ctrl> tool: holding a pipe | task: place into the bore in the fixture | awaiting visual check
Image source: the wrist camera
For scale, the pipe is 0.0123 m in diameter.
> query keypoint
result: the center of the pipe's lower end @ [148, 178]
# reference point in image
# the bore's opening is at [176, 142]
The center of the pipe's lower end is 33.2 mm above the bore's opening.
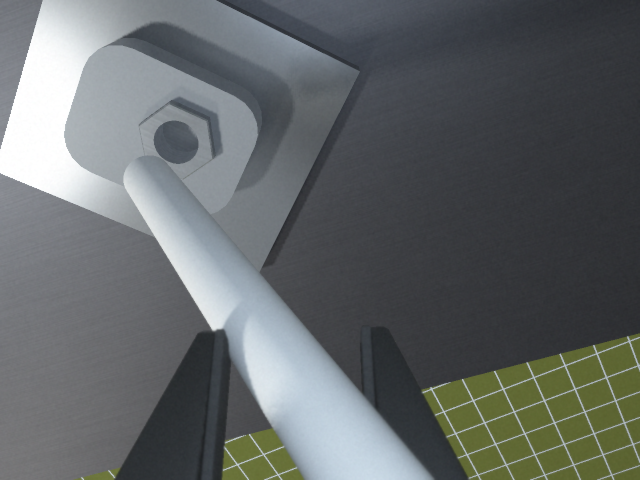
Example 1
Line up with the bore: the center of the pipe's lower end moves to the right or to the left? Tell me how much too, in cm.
0.0 cm

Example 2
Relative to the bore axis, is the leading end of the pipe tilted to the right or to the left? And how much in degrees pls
left, 27°

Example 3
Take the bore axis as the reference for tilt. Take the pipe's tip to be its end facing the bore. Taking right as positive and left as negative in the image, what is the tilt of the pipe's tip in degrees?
-27°

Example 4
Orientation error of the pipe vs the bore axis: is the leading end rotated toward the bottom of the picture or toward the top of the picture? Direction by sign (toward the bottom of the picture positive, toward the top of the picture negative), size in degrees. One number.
-1

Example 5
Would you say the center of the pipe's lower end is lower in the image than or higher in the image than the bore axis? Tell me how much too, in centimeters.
higher, 0.1 cm

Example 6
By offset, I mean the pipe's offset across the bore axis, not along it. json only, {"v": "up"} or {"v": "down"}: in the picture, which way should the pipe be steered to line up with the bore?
{"v": "down"}
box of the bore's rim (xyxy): [153, 120, 198, 163]
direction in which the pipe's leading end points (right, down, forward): [-0.46, -0.39, 0.80]
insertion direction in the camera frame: [0.01, -0.42, 0.91]
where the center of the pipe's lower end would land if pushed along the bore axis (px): [175, 140]
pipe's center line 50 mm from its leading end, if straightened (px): [79, 271]
